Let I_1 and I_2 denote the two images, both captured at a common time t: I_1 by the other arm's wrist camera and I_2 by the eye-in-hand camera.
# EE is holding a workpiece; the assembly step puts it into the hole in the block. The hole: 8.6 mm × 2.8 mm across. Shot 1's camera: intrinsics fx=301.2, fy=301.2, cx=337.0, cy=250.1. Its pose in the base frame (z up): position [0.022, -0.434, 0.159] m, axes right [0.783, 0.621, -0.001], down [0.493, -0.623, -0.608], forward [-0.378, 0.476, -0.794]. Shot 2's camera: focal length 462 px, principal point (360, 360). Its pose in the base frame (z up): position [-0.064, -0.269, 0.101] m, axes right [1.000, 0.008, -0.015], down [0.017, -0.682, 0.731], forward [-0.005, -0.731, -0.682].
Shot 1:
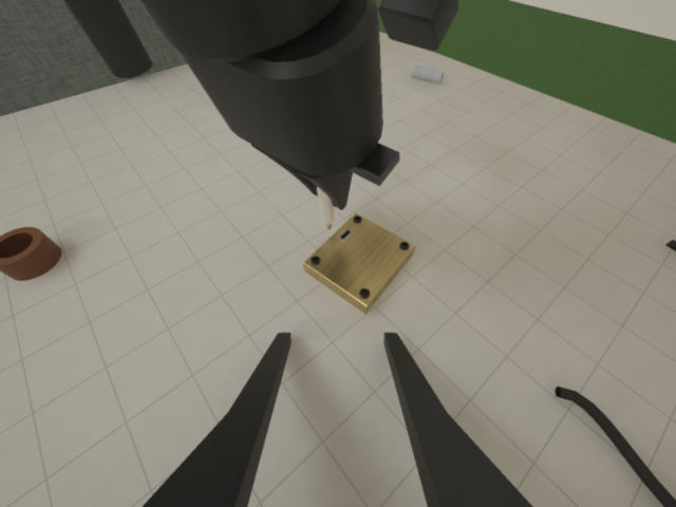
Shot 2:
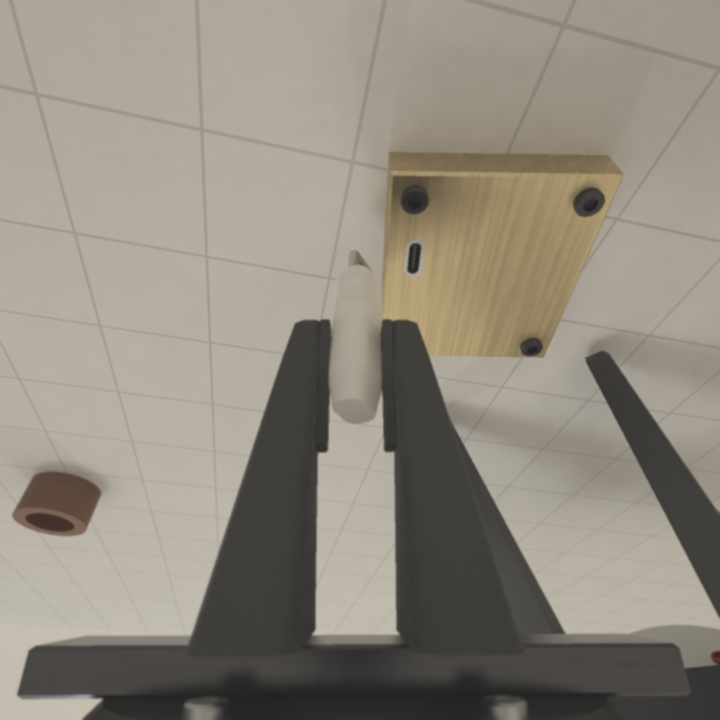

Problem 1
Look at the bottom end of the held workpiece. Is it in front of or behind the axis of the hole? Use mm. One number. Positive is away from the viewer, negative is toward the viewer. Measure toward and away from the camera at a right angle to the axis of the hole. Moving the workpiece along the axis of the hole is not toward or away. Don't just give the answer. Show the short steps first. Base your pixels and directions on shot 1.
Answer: Shot 1: leading end at (329, 224), hole at (345, 234)
Shot 2: leading end at (360, 262), hole at (414, 258)
Let g be the gap along the axis, d the offset away from shot 1's camera, and s the offset to the right in shot 1
s ≈ -10.1 mm
In shot 1 it looks 6.1 mm out along the axis: 0.65 g + 0.76 d + 0.03 s = 6.1
In shot 2 it looks -0.9 mm out along the axis: 0.57 g - 0.72 d - 0.38 s = -0.9
Solving: g = 1.1 mm, d = 7.5 mm
Answer: +7.5

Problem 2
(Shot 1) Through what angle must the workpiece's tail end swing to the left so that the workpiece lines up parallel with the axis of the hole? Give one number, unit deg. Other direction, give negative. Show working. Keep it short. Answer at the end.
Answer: Leading end at (329, 224)
20 mm back along its center line: (327, 204)
If it were straight, that would be at (329, 202)
The difference has a component of 2.0 px to the left
At about 1.65 px/mm, that's 2.0 / 1.65 = 1.2 mm
Its tail end leans asin(1.2 / 20) = 3° that way, so its leading end points to the right
Answer: -3

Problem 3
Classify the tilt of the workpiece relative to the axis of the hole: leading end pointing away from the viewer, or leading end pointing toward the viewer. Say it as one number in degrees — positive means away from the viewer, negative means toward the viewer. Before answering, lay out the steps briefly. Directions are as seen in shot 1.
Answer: Leading end at (329, 224)
20 mm back along its center line: (327, 204)
If it were straight, that would be at (329, 202)
The difference has a component of 1.3 px toward the viewer
At about 1.15 px/mm, that's 1.3 / 1.15 = 1.1 mm
Its tail end leans asin(1.1 / 20) = 3° that way, so its leading end points away from the viewer
Answer: +3

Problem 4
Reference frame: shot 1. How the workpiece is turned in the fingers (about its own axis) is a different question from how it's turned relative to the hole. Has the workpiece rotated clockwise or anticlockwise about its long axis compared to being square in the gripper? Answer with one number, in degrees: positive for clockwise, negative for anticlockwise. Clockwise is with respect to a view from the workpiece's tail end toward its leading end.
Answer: -30

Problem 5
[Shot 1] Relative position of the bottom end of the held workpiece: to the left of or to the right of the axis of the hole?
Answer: Left

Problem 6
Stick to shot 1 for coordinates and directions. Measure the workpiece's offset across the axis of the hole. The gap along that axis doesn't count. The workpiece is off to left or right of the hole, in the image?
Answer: Left

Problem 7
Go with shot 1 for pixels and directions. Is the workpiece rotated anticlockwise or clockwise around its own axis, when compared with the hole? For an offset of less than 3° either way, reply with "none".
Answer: Anticlockwise

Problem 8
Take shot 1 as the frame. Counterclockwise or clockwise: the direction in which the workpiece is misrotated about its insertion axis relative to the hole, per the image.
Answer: counterclockwise
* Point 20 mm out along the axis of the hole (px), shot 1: (346, 212)
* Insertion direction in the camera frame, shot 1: [0.00, 0.61, 0.79]
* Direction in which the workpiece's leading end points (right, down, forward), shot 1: [0.06, 0.56, 0.83]
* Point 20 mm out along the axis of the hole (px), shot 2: (420, 315)
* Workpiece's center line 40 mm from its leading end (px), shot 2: (354, 408)
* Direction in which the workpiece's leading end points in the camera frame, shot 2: [0.03, -0.79, 0.62]
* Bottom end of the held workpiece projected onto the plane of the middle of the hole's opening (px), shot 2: (360, 259)
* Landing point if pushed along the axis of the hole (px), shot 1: (330, 226)
